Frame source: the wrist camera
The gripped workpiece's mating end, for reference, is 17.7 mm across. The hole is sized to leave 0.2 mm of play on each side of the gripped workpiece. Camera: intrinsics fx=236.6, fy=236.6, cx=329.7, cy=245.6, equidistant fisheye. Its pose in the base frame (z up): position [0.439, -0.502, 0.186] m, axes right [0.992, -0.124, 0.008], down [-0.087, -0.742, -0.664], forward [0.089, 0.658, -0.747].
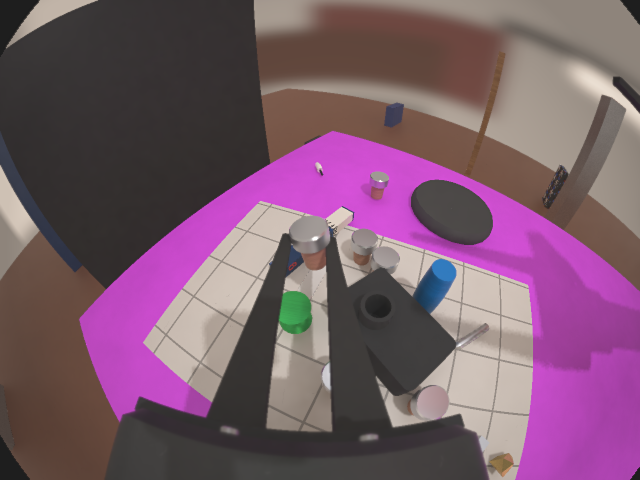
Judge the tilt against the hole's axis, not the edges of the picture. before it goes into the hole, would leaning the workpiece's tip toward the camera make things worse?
yes
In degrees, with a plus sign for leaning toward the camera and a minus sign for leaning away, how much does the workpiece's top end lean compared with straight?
-3.5°
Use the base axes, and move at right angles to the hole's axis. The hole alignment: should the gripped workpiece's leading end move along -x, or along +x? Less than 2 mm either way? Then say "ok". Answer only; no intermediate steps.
+x
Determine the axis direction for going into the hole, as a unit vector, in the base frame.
[0.00, 0.00, -1.00]
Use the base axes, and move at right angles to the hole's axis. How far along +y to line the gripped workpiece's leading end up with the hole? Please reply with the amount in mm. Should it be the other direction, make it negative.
-35.9
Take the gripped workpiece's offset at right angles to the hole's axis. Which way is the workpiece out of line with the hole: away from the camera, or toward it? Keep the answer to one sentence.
It is out of line away from the camera.
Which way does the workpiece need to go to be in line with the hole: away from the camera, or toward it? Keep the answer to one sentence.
It needs to go toward the camera.
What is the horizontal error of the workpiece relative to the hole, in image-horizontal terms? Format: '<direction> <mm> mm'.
left 45.6 mm
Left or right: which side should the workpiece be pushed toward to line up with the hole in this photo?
right
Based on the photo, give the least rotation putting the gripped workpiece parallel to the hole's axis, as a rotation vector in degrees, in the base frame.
[5, 7, 0]
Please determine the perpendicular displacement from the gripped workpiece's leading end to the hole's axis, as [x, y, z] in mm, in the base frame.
[37.5, -35.9, 0.0]
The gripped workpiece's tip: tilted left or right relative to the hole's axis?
Right
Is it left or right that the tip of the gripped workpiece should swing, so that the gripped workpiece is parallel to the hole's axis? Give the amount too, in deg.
Left, 7.8°
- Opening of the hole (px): (378, 305)
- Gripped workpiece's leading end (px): (316, 261)
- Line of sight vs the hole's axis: 29.4°
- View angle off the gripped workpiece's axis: 43.4°
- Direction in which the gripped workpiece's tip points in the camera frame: [0.12, 0.72, 0.69]
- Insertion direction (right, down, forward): [-0.01, 0.66, 0.75]
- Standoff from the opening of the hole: 7.7 mm
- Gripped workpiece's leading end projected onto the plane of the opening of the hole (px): (316, 268)
